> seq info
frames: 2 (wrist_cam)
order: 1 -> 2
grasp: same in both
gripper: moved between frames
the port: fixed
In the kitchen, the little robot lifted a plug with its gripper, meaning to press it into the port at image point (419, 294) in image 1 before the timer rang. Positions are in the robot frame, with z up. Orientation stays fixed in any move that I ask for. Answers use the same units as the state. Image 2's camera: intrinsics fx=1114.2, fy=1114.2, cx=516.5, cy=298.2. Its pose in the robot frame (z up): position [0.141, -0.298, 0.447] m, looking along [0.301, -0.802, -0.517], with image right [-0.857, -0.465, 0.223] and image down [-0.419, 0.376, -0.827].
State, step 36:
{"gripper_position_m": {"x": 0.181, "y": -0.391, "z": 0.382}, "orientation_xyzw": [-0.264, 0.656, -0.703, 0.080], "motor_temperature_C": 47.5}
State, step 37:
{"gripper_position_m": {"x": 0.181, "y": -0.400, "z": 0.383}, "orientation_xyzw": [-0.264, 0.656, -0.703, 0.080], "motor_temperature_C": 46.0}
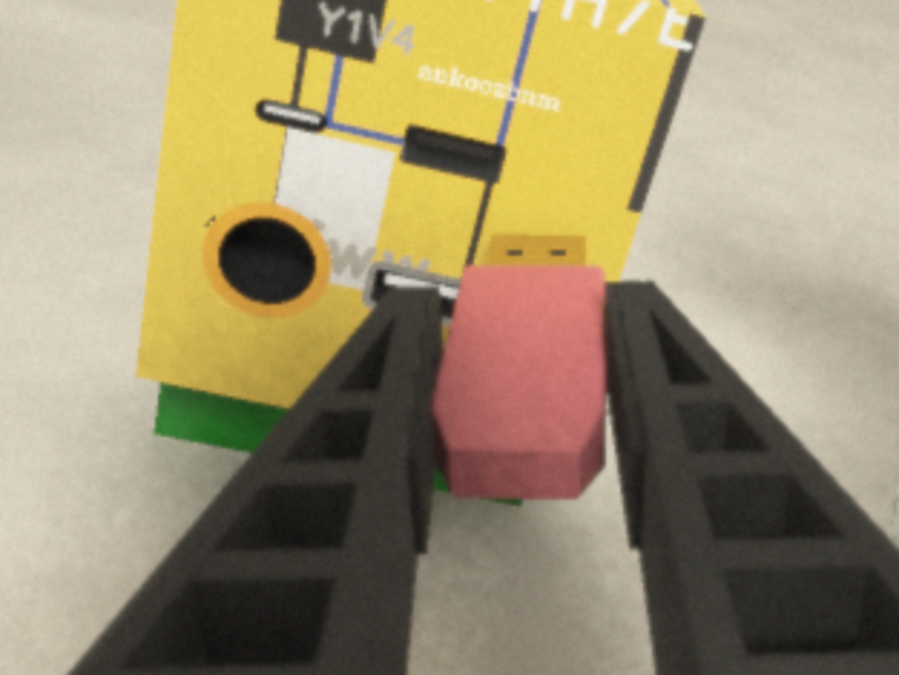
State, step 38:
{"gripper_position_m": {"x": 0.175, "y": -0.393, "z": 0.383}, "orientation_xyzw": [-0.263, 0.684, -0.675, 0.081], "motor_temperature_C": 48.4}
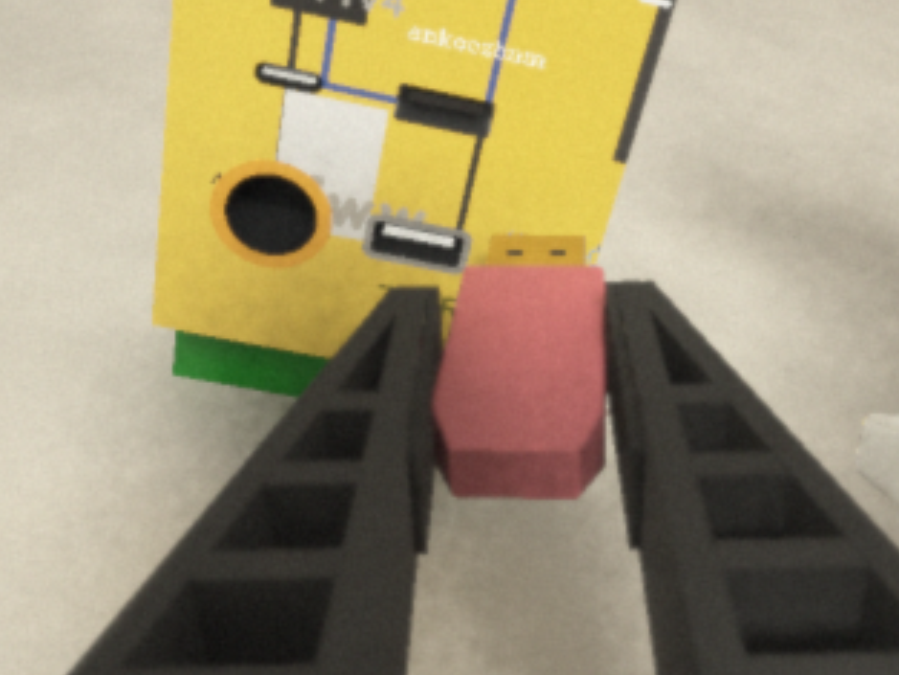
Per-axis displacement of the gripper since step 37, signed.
{"x": -0.006, "y": 0.007, "z": 0.000}
